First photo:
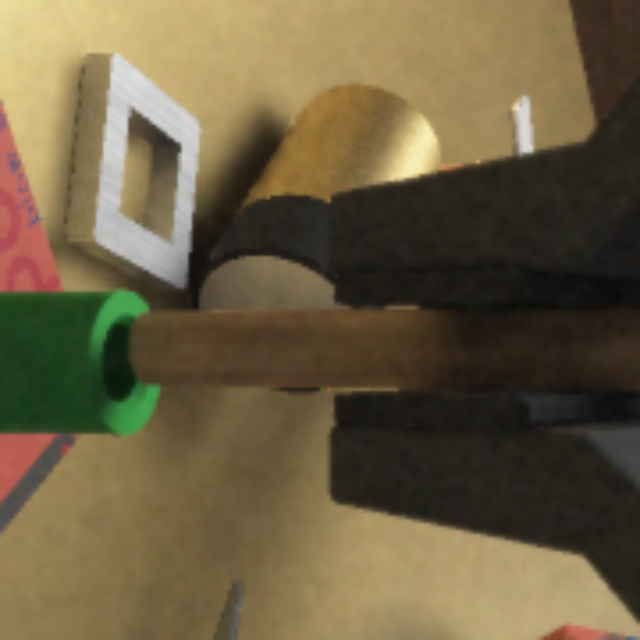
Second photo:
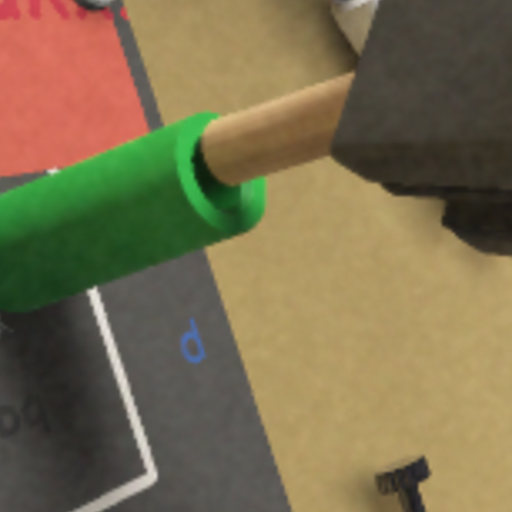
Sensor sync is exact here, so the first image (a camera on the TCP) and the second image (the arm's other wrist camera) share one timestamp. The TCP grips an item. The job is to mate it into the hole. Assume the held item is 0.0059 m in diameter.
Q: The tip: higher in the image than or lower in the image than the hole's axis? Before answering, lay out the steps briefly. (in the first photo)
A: Tip at [150, 348], hole at [127, 362]
Gap along the axis ≈ 1.3 mm
Pushed straight in, it lands at [134, 348]
Its miss has a component of 14.6 px up in the image
Scale that way ≈ 12.94 px/mm
Offset = 14.6 / 12.94 = 1.1 mm
Final answer: higher
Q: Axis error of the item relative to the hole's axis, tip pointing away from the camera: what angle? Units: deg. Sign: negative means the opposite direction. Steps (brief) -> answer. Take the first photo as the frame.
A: If it were straight, the item would be seen about 62° from end-on
It's seen about 59° from end-on
Its rear end leans 62 - 59 = 3° towards the camera, so its tip points away from the camera
Final answer: 3
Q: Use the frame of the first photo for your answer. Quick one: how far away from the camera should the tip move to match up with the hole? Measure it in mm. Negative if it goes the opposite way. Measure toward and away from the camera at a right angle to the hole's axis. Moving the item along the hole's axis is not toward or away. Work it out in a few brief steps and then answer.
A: The first photo: tip at [150, 348], hole at [127, 362]
The second photo: tip at [226, 152], hole at [223, 172]
Let g be the gap along the axis, d the offset away from the first photo's camera, and s the offset downward in the first photo
s ≈ -1.1 mm
In the first photo it looks 1.7 mm out along the axis: 0.88 g + 0.48 d = 1.7
In the second photo it looks -1.5 mm across the axis (down is positive): -0.79 d + 0.62 s = -1.5
Solving: g = 1.4 mm, d = 1.0 mm
Final answer: -1.0
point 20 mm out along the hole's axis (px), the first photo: [377, 364]
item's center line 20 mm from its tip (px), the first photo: [393, 349]
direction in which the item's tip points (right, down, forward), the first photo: [-0.98, -0.01, 0.22]
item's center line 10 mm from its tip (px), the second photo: [321, 121]
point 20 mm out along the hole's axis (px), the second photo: [417, 97]
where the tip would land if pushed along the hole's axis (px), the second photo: [214, 156]
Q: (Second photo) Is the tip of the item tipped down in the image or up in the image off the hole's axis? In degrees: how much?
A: 3 degrees up
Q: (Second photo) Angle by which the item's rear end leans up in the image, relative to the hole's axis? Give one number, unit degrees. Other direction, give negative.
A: -3
